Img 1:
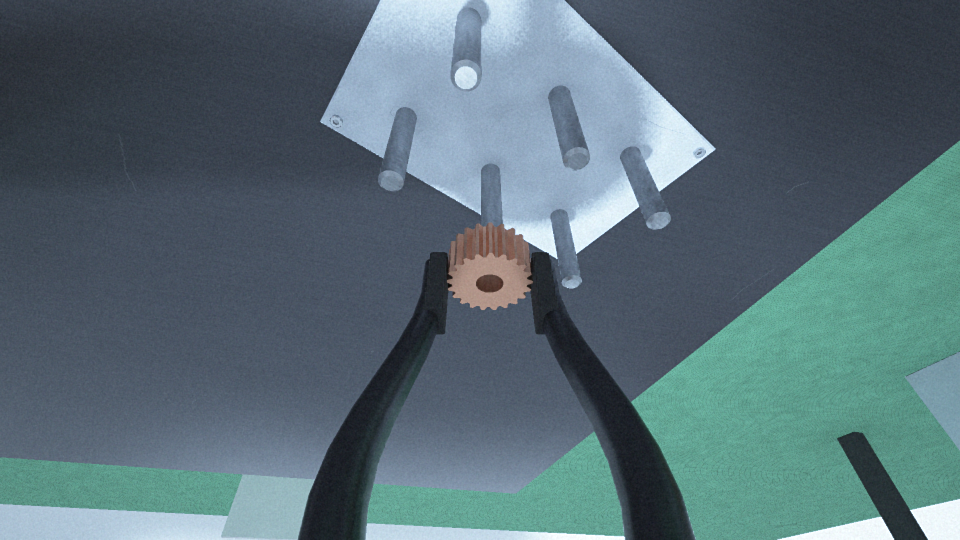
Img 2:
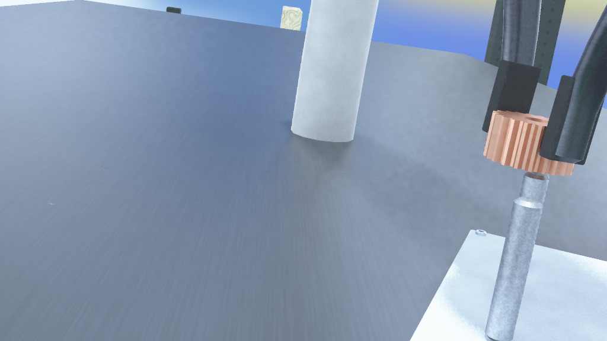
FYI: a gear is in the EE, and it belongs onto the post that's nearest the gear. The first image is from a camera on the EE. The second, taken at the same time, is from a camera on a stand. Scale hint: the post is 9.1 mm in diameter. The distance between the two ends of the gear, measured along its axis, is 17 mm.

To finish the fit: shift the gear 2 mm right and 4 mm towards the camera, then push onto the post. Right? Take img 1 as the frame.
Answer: Yes. It's already straight, so go ahead.
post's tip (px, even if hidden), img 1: (492, 240)
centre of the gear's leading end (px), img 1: (489, 253)
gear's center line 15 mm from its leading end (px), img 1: (489, 280)
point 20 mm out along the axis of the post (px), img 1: (493, 277)
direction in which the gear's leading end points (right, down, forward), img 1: [0.00, -0.73, 0.68]
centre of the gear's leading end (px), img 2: (527, 163)
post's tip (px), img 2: (537, 173)
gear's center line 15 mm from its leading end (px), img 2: (536, 124)
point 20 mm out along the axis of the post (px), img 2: (549, 120)
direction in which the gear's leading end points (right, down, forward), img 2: [-0.16, 0.96, 0.23]
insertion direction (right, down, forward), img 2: [-0.14, 0.96, 0.24]
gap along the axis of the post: 3 mm
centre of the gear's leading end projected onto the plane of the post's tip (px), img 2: (525, 171)
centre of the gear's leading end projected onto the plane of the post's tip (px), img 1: (488, 247)
